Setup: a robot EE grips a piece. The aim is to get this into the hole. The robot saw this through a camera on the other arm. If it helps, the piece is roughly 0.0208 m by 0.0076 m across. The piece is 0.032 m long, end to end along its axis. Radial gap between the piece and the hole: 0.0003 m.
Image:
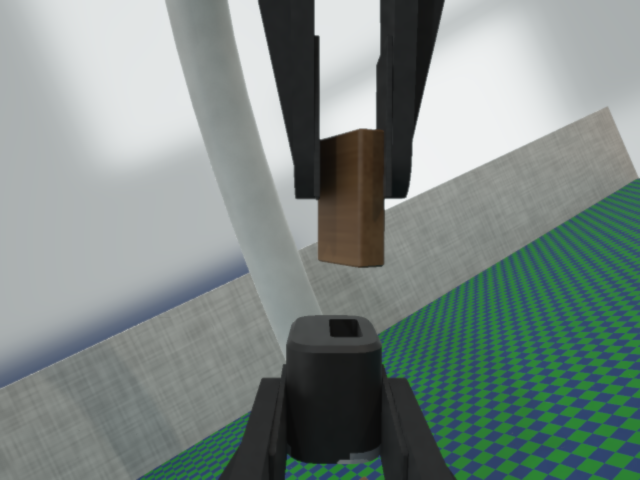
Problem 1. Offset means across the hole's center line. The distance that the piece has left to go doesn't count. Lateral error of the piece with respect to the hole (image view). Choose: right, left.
Right

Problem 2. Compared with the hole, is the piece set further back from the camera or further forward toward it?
Further forward

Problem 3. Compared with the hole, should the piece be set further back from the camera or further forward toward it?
Further back

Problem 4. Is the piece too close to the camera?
Yes.
